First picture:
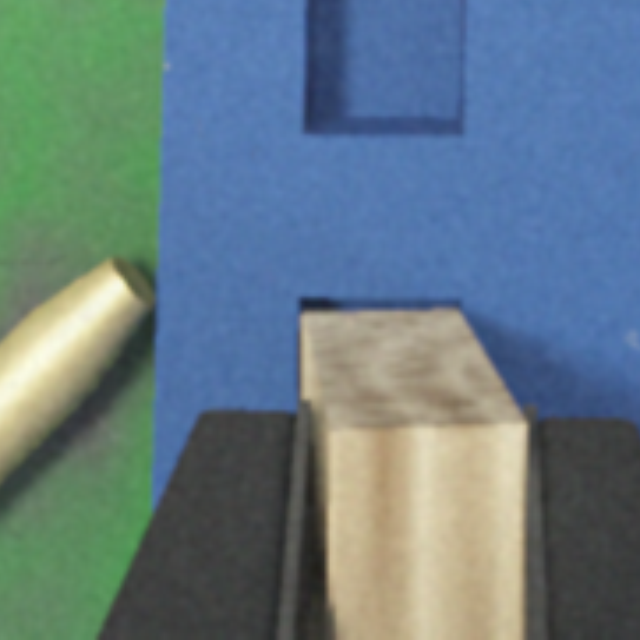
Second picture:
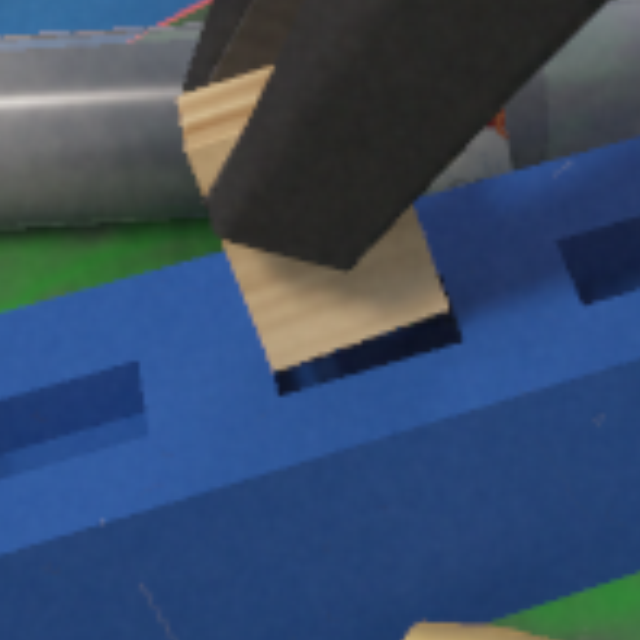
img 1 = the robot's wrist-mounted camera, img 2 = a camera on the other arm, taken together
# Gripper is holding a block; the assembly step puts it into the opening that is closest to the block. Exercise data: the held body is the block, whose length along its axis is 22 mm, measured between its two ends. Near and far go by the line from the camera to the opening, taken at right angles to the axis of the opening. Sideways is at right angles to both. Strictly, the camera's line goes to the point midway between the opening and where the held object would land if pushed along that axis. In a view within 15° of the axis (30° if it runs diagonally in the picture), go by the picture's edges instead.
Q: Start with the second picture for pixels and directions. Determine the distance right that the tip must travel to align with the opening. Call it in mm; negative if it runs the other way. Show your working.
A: Tip at [355, 314], opening at [362, 333]
Gap along the axis ≈ 2.0 mm
Pushed straight in, it lands at [360, 333]
Its miss has a component of 1.6 px left
Scale that way ≈ 12.71 px/mm
Offset = 1.6 / 12.71 = 0.1 mm
Final answer: 0.1

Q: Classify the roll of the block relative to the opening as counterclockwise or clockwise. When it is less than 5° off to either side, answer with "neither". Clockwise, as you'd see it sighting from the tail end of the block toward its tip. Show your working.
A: Across its tip, its midline runs from [268, 345] to [440, 284]
Matched to the opening, that would run from [268, 345] to [440, 284]
So it's rolled about 0°
Final answer: neither

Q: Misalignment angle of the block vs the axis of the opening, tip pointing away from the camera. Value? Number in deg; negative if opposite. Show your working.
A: Tip at [355, 314]
10 mm back along its center line: [318, 214]
If it were straight, that would be at [329, 217]
The difference has a component of 6.3 px farther from the camera
At about 6.95 px/mm, that's 6.3 / 6.95 = 0.9 mm
Its tail end leans asin(0.9 / 10) = 5° that way, so its tip points closer to the camera
Final answer: -5

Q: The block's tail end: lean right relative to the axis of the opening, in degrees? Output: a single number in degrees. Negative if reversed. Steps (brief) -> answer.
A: Tip at [355, 314]
10 mm back along its center line: [318, 214]
If it were straight, that would be at [329, 217]
The difference has a component of 9.9 px left
At about 13.13 px/mm, that's 9.9 / 13.13 = 0.8 mm
Its tail end leans asin(0.8 / 10) = 5° that way, so its tip points right
Final answer: -5
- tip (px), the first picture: [378, 432]
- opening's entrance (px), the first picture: [377, 421]
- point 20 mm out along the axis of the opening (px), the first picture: [384, 588]
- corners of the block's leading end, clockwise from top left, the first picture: [302, 311], [457, 308], [455, 554], [297, 561]
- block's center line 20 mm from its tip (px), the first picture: [424, 574]
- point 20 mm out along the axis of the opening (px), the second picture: [309, 135]
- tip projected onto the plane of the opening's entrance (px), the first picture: [378, 419]

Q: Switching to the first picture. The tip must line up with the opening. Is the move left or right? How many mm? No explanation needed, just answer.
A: 0.0 mm
